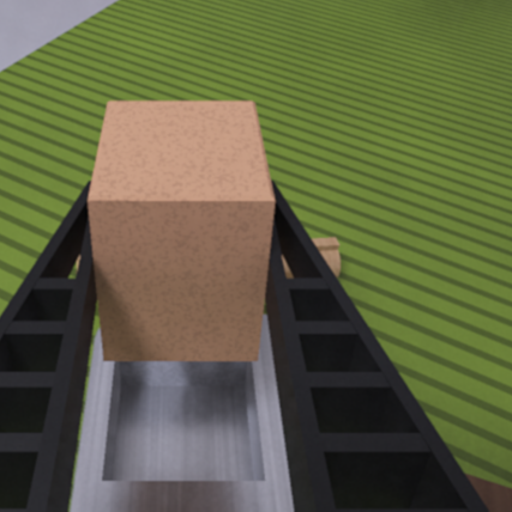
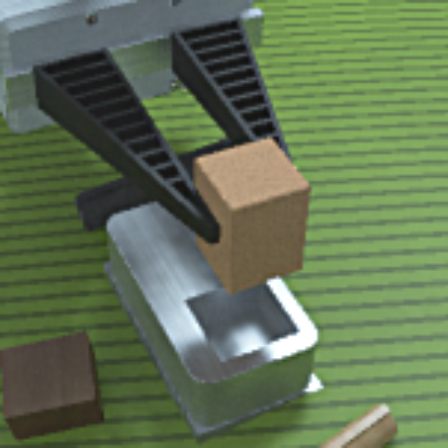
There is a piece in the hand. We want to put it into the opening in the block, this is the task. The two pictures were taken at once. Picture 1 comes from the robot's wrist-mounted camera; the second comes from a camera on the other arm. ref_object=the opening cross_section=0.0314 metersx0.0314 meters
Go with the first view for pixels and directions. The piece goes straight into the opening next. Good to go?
Yes. It's lined up and straight, so guide it straight in.
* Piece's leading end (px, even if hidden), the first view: (180, 300)
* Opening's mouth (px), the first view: (183, 401)
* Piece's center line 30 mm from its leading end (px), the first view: (181, 176)
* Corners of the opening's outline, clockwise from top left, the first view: (116, 337), (249, 337), (265, 480), (101, 480)
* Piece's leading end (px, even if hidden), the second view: (247, 256)
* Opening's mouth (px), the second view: (242, 316)
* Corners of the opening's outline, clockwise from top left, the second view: (183, 300), (261, 273), (301, 332), (221, 362)
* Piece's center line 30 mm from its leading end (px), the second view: (251, 188)
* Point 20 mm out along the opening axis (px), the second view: (243, 277)
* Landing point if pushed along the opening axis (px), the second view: (245, 317)
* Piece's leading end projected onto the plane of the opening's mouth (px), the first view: (180, 396)

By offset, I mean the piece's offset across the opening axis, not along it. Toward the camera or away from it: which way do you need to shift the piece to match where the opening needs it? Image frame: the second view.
Away

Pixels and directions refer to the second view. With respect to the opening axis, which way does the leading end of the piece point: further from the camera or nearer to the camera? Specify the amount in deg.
0°
